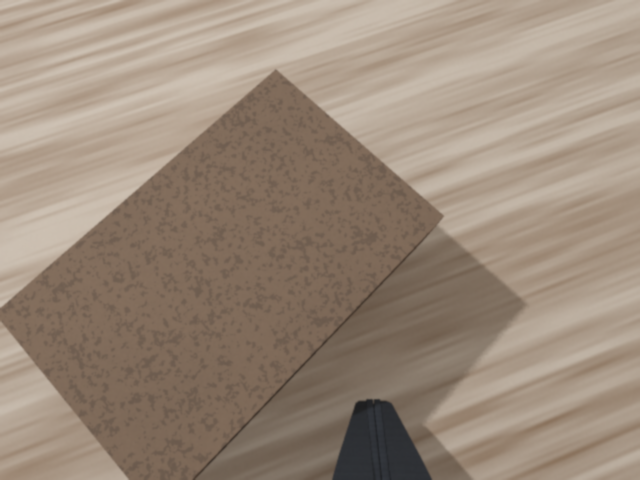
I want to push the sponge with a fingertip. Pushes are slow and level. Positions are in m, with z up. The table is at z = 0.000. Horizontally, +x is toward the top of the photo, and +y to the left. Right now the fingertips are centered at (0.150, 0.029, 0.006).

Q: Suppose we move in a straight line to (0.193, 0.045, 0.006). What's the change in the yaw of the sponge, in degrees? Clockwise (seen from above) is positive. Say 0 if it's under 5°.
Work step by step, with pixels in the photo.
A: The push goes from (371, 410) to (314, 258).
In the photo, it goes mostly up.
The center of mass is at (235, 273). Projected to the push's height, it's at (240, 277).
The push's line passes right of the center of mass.
Pushing up, right of the center of mass, turns it counterclockwise.
Answer: -22

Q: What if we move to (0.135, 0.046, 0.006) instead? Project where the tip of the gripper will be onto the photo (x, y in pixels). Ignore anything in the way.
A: (310, 471)
